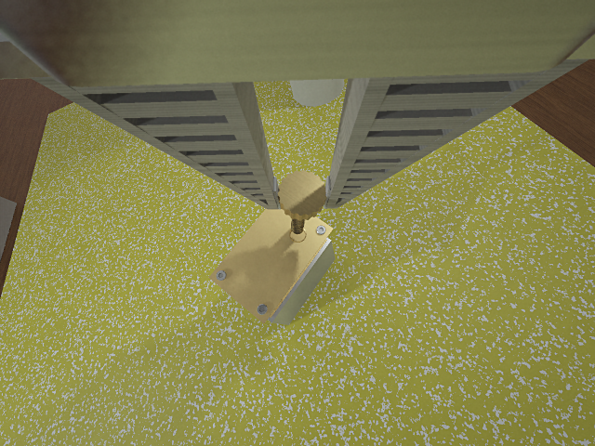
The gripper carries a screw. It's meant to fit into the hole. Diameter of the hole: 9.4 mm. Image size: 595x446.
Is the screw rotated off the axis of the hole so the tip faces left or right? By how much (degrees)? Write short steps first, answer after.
Tip at (297, 228)
50 mm back along its center line: (302, 195)
If it were straight, that would be at (296, 195)
The difference has a component of 5.3 px right
At about 2.5 px/mm, that's 5.3 / 2.5 = 2.1 mm
Its tail end leans asin(2.1 / 50) = 2° that way, so its tip points left
Answer: 2° left

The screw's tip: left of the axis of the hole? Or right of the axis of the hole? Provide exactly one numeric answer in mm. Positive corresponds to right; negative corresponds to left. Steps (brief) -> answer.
Tip at (297, 228), hole at (297, 234)
Gap along the axis ≈ 4.0 mm
Pushed straight in, it lands at (297, 230)
Its miss has a component of 0.3 px left
Scale that way ≈ 1.61 px/mm
Offset = 0.3 / 1.61 = 0.2 mm
Answer: -0.2

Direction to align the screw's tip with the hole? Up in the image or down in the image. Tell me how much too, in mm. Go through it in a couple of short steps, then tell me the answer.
Tip at (297, 228), hole at (297, 234)
Gap along the axis ≈ 4.0 mm
Pushed straight in, it lands at (297, 230)
Its miss has a component of 4.0 px up in the image
Scale that way ≈ 1.56 px/mm
Offset = 4.0 / 1.56 = 2.6 mm
Answer: 2.6 mm down

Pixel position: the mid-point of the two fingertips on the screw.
(302, 203)

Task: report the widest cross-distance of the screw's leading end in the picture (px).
13

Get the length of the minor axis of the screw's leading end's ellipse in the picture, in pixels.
12

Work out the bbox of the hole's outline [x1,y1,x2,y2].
[290, 226, 305, 241]

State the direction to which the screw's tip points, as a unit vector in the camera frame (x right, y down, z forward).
[-0.03, 0.29, 0.96]
